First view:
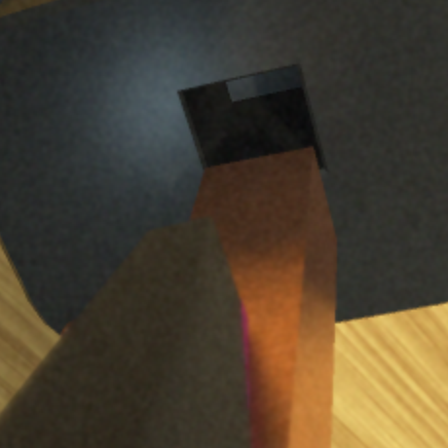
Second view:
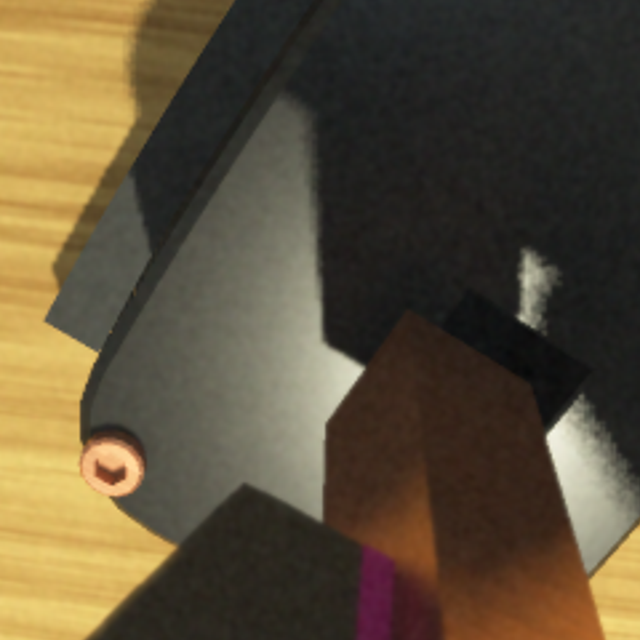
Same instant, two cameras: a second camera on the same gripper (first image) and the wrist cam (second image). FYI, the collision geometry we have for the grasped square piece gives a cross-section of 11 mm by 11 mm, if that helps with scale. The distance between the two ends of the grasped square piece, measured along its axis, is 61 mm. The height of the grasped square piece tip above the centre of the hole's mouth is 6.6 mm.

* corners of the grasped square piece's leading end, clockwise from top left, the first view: (204, 168), (313, 146), (337, 241), (234, 259)
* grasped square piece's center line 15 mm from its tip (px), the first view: (259, 290)
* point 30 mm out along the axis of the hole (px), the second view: (514, 618)
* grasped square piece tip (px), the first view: (272, 205)
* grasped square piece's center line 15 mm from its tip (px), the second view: (441, 511)
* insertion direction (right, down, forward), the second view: [-0.07, -0.51, 0.86]
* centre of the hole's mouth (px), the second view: (486, 390)
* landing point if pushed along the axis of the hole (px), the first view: (274, 173)
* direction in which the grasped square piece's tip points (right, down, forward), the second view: [-0.11, -0.51, 0.85]
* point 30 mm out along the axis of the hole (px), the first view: (232, 308)
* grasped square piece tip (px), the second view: (427, 403)
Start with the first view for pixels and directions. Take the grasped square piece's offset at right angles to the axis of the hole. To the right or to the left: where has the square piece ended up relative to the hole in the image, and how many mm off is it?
To the right, 2.6 mm
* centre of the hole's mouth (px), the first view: (254, 132)
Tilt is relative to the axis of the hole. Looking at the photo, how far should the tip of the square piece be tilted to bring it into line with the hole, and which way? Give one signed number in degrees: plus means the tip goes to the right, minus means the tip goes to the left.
-2°
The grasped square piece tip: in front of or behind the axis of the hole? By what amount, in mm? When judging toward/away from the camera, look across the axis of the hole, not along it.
behind, 4.6 mm
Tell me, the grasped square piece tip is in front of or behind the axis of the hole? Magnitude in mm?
behind, 4.6 mm
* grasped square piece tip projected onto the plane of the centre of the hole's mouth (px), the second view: (426, 365)
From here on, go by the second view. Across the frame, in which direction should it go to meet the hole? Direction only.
right
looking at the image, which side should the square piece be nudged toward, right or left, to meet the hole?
right
